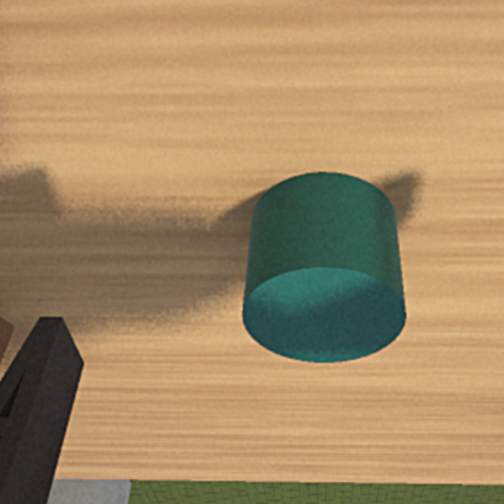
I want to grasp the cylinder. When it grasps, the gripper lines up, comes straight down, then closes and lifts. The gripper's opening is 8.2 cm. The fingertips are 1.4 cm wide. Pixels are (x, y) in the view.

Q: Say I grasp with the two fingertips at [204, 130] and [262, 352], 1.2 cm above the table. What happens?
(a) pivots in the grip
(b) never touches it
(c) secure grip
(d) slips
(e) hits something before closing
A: d
